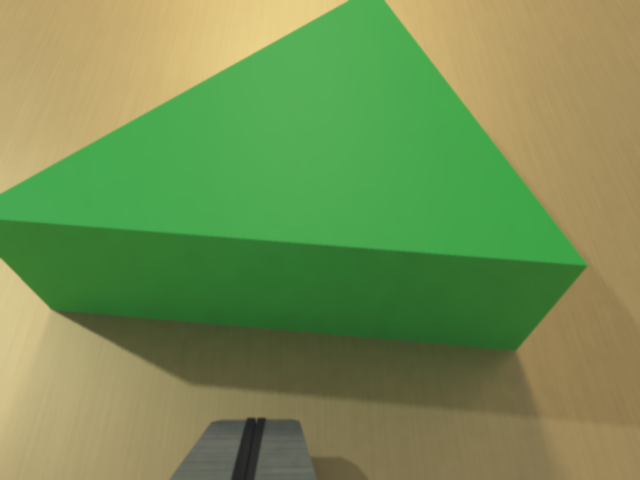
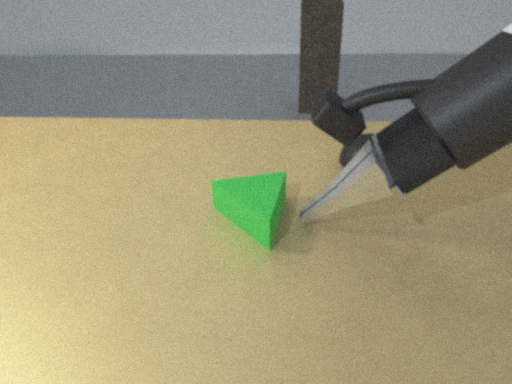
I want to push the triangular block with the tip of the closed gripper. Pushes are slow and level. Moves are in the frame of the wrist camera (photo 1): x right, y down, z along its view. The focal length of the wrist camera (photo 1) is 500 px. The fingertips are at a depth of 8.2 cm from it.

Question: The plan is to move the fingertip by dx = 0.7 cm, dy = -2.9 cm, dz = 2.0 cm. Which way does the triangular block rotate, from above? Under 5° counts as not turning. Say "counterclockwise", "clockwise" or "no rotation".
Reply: no rotation

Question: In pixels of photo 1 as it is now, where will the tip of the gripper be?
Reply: (302, 253)

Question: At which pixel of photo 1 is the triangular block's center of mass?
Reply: (312, 189)

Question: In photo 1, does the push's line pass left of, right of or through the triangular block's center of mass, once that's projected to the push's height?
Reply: Through it
